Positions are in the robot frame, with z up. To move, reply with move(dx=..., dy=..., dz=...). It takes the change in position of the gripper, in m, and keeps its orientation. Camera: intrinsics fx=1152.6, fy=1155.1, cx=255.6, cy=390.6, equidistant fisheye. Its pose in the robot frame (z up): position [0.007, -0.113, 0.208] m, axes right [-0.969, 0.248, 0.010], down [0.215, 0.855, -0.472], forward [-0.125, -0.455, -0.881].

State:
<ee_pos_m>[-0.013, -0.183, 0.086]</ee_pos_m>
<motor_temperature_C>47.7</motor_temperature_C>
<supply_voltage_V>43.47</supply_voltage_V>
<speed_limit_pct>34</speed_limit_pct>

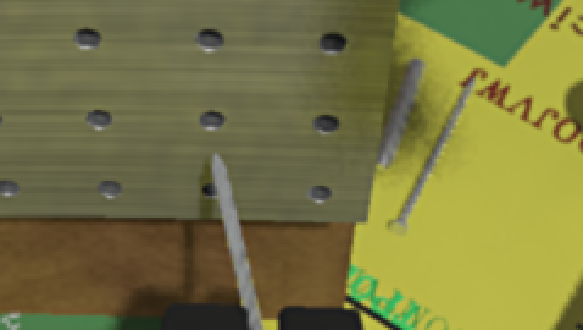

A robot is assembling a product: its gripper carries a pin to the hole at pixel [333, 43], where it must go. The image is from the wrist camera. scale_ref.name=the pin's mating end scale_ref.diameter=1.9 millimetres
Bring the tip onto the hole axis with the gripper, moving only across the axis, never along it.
move(dx=-0.015, dy=0.004, dz=0.015)
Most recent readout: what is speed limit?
34%
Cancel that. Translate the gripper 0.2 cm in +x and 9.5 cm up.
move(dx=0.002, dy=0.000, dz=0.095)
